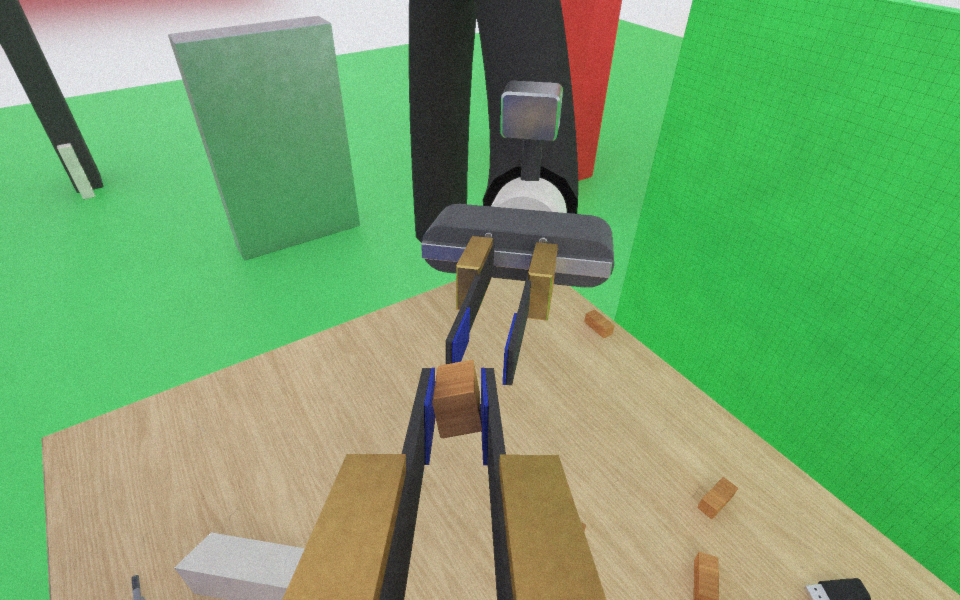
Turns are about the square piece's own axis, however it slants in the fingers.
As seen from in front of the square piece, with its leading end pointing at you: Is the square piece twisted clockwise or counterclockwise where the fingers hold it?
clockwise
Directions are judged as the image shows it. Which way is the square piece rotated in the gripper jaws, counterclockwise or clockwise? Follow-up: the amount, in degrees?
counterclockwise, 11°
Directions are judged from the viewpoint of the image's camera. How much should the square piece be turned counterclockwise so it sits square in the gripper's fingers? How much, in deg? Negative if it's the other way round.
-11
